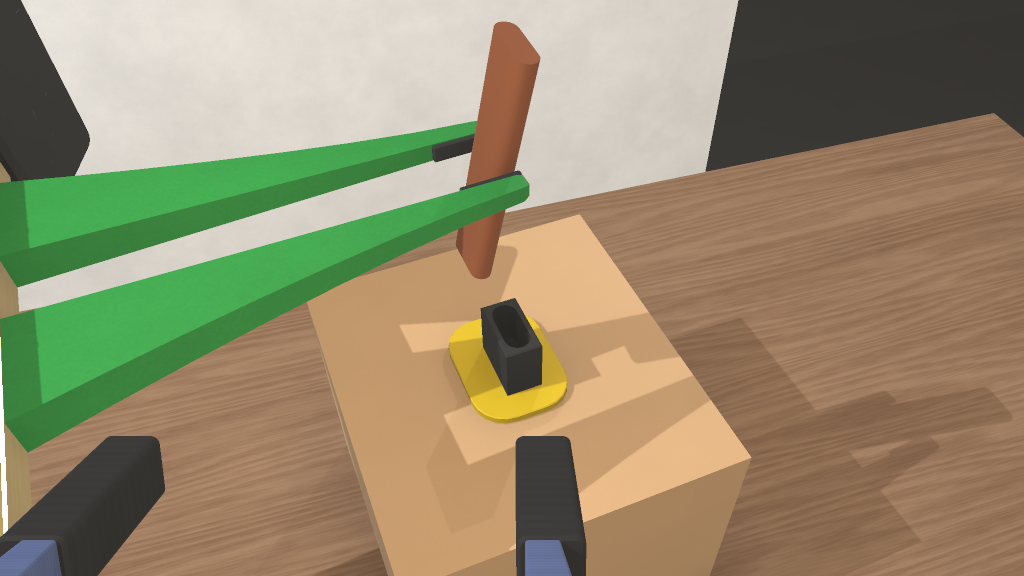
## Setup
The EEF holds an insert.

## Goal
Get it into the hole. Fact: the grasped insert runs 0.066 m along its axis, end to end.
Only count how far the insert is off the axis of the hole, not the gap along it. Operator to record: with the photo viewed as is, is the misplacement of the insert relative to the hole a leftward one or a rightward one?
Leftward
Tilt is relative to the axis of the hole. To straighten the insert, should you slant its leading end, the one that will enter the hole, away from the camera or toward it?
toward
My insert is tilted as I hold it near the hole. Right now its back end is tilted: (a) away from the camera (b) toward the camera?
b
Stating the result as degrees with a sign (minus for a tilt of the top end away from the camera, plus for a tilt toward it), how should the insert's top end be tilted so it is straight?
-3°
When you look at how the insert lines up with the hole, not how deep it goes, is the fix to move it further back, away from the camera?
Yes
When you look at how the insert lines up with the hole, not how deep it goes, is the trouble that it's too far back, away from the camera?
No
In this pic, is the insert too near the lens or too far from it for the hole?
Too near
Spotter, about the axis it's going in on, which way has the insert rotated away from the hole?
Counterclockwise
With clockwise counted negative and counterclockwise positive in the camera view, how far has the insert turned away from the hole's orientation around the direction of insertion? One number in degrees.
+3°
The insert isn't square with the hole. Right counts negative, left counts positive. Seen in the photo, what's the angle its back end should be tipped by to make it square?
11°
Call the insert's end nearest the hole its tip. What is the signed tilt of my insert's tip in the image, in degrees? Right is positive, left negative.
-11°
